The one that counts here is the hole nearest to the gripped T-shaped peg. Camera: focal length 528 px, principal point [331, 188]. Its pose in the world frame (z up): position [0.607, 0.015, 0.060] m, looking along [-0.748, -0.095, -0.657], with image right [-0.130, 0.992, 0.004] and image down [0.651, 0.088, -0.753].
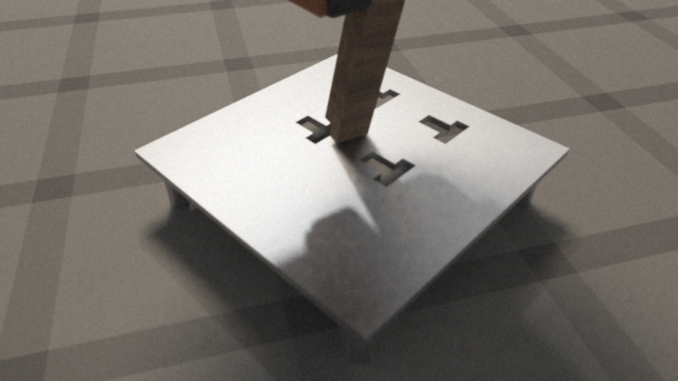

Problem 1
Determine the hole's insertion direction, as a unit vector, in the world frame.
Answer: [0.00, 0.00, -1.00]
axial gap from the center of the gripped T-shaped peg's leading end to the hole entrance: 1.3 mm
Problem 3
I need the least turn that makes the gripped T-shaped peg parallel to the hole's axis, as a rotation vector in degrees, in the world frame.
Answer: [10, -1, 0]
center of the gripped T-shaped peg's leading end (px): [341, 126]
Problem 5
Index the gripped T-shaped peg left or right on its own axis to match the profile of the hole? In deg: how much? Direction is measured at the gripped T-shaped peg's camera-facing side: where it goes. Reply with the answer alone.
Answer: right, 11°
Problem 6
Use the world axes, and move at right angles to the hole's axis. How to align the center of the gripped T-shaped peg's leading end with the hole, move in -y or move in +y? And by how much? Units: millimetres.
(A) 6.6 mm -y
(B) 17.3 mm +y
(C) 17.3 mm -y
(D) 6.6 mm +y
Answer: A
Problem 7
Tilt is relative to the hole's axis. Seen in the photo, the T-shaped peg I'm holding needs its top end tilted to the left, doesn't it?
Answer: Yes
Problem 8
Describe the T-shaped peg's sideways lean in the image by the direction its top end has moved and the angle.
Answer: Right, 10°
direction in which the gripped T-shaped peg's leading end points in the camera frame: [-0.17, 0.72, 0.67]
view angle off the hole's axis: 56°
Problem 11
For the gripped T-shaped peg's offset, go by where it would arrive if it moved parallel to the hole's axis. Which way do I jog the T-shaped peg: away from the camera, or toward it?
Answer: away
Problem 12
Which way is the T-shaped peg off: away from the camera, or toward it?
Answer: toward
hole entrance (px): [315, 126]
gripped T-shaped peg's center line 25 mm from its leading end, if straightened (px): [343, 31]
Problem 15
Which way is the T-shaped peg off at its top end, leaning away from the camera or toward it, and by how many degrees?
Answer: Toward the camera, 2°
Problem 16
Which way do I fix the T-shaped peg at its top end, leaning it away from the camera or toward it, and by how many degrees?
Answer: Away from the camera, 2°
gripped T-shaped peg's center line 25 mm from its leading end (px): [362, 34]
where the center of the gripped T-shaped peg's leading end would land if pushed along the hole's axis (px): [341, 131]
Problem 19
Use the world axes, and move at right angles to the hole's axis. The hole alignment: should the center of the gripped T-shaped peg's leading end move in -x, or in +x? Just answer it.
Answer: -x
